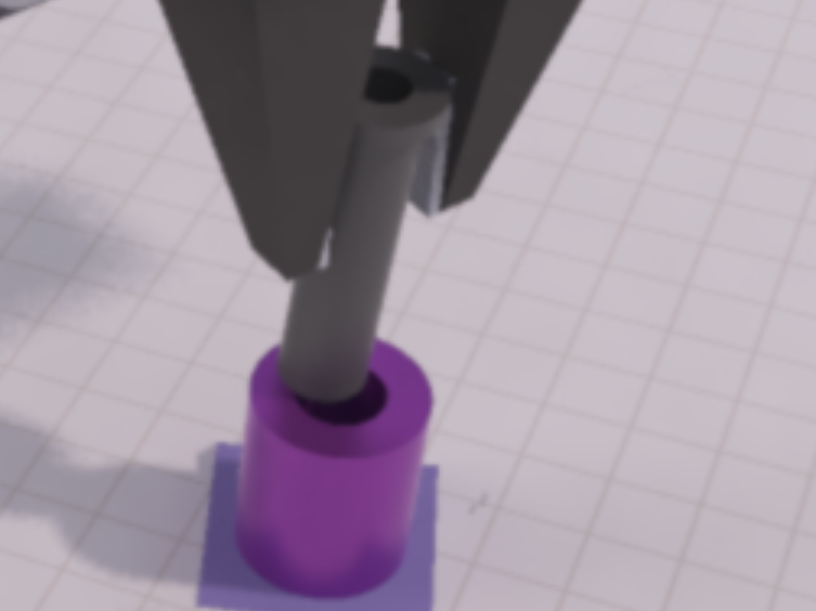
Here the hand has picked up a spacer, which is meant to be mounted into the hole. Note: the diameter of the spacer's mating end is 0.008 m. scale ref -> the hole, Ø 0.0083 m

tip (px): [321, 369]
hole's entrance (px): [340, 392]
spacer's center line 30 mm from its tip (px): [378, 106]
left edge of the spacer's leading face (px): [277, 361]
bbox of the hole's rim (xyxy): [293, 360, 388, 426]
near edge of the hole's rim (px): [336, 425]
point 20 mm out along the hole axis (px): [365, 223]
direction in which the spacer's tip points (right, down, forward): [0.01, 0.69, 0.72]
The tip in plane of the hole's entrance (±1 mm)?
yes
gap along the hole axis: 0.0 cm
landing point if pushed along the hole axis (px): [321, 372]
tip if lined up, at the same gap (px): [341, 389]
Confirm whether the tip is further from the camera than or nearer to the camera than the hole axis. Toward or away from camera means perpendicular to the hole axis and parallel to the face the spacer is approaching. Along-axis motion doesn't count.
further
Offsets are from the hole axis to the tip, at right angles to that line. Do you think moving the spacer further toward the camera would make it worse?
No
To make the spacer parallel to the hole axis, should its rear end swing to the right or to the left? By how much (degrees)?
left, 3°
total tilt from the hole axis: 3°
